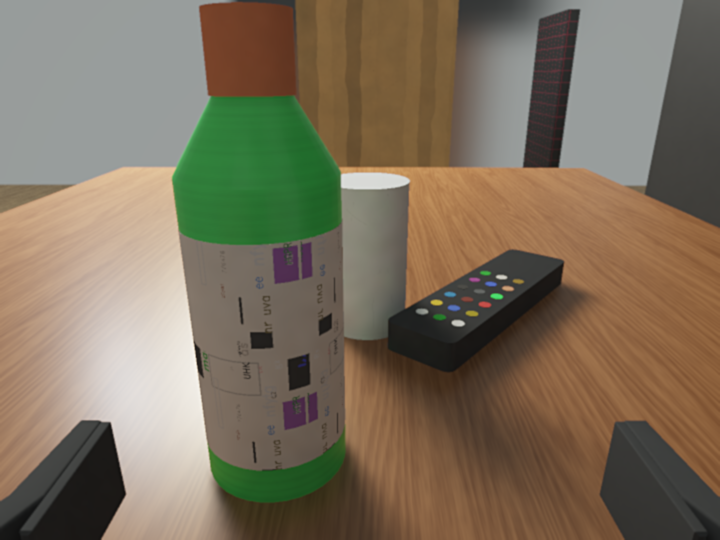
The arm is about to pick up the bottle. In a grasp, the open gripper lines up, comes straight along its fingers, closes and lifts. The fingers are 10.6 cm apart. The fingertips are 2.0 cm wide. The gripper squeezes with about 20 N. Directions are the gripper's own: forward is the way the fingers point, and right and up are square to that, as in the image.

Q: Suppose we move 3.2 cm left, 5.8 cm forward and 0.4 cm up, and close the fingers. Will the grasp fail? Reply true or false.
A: true

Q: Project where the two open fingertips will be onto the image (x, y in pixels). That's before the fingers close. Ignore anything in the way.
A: [97, 323] and [427, 323]

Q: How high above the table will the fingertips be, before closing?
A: 7.3 cm
